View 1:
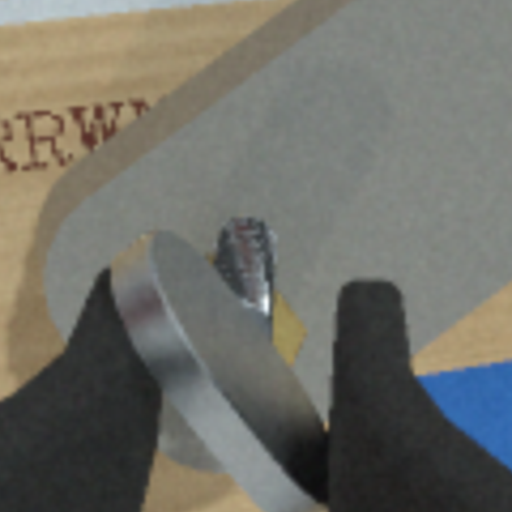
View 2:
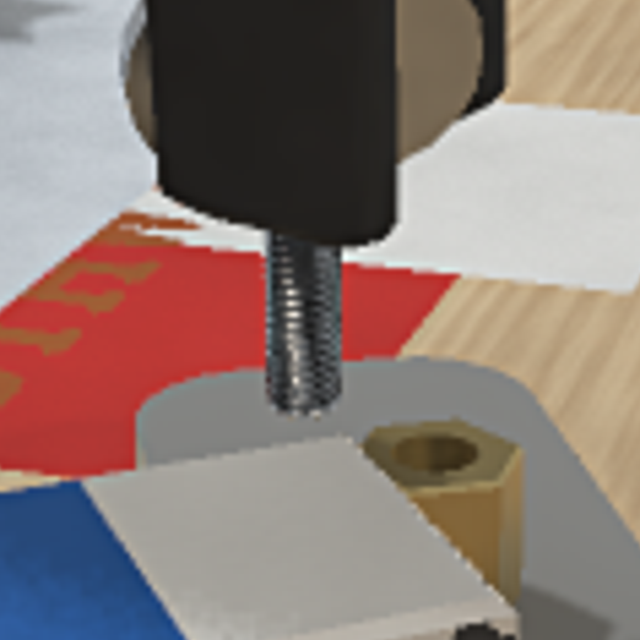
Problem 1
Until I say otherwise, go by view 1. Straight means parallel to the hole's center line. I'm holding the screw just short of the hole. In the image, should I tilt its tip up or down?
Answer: Down
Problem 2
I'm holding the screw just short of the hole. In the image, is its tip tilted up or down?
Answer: Up
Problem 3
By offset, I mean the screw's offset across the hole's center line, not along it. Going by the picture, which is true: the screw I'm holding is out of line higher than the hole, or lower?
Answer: higher
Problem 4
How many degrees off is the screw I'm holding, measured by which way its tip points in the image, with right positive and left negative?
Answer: 13°
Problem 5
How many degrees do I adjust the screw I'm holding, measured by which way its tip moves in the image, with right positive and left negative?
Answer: -13°
